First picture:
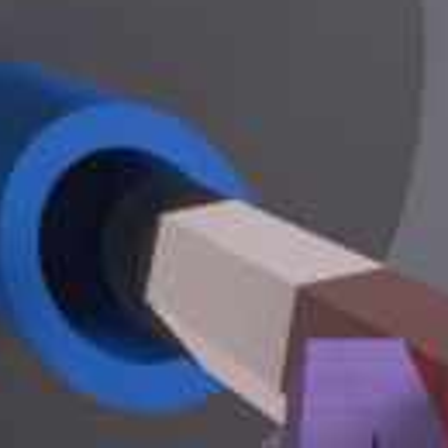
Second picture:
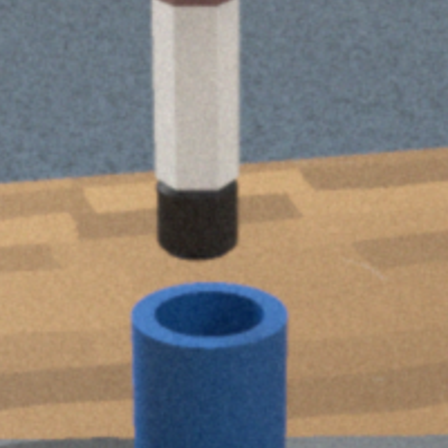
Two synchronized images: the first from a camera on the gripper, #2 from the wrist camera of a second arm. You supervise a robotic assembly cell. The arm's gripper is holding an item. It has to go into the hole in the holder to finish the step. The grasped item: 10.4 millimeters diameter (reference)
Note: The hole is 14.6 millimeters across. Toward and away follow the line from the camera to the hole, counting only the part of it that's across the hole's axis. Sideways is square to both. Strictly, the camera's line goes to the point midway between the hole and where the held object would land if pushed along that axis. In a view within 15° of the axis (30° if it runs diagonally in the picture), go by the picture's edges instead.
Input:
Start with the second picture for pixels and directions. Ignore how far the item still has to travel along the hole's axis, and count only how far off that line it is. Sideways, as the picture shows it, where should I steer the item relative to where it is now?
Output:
Further right
